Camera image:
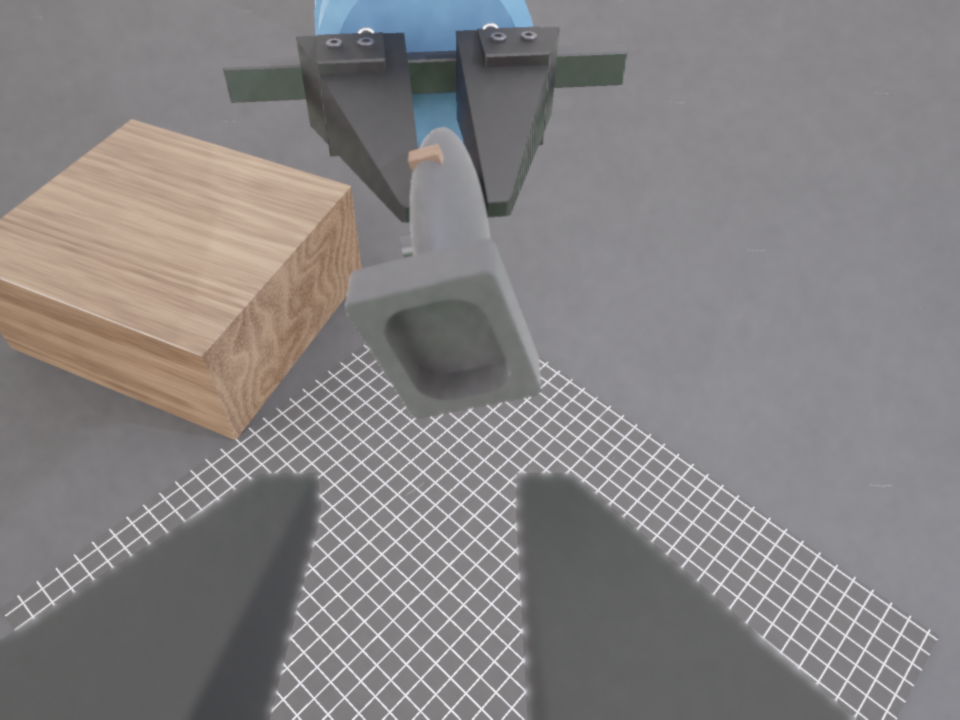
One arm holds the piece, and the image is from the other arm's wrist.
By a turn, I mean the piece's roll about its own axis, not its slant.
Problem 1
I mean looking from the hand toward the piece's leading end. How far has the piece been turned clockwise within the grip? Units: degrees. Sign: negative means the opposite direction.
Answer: 19
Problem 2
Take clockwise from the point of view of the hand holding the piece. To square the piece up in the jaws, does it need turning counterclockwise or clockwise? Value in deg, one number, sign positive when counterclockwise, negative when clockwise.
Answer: 19
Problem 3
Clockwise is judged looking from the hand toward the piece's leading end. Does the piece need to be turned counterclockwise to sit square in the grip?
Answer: Yes
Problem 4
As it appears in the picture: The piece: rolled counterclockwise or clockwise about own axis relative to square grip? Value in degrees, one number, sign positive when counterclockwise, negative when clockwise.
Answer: 19
